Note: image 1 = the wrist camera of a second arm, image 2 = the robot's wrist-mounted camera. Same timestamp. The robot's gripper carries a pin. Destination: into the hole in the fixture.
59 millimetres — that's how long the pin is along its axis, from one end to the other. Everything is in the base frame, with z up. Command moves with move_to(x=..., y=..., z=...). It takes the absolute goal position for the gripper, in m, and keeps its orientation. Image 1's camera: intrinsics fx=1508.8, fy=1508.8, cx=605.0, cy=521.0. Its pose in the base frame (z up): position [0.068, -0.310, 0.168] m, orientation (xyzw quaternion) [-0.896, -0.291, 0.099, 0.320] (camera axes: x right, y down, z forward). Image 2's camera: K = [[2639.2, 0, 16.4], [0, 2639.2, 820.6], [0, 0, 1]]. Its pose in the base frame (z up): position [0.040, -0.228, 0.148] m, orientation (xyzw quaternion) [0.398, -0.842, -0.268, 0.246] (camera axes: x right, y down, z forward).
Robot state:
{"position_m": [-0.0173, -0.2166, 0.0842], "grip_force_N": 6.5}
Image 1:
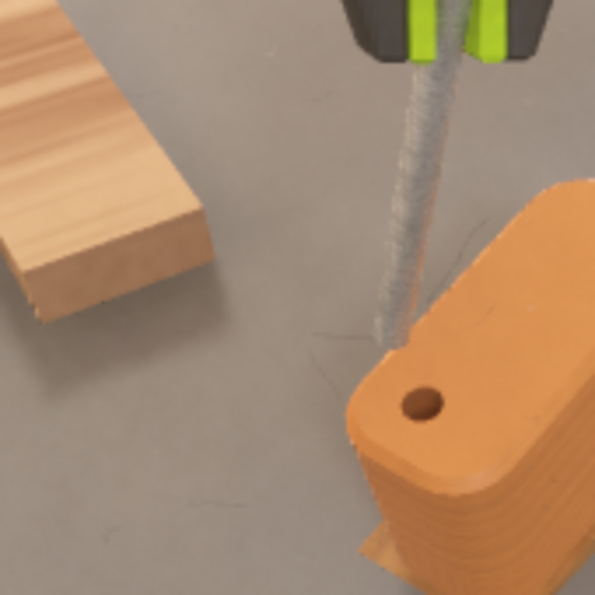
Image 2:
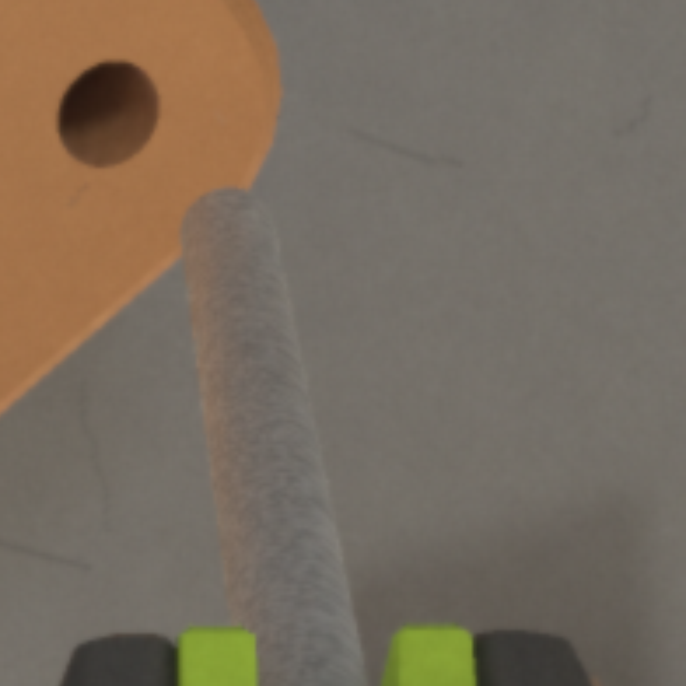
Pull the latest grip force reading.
6.5 N
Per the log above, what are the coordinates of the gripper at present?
[-0.0173, -0.2166, 0.0842]
